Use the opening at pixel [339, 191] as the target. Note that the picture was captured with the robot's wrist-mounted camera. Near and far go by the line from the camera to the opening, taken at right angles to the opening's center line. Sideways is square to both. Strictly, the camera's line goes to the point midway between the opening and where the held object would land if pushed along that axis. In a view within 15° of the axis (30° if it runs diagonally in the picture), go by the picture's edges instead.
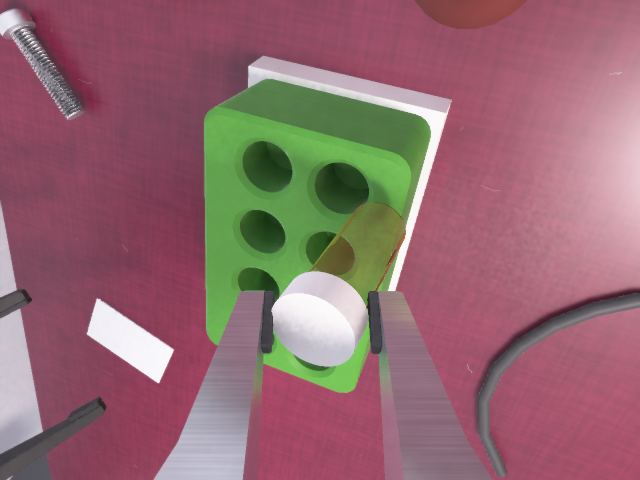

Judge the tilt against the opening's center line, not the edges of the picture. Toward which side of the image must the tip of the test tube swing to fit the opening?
Left
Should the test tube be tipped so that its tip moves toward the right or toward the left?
Its tip should move toward the left.
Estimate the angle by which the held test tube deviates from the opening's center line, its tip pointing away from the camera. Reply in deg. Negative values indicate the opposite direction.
-2
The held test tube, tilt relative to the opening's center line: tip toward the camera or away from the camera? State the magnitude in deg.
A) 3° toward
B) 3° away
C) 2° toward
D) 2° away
C
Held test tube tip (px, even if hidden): [378, 226]
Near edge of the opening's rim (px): [352, 169]
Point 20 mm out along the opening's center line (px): [318, 220]
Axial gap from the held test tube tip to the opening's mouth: 11 mm
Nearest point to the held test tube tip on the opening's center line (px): [328, 206]
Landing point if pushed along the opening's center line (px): [387, 210]
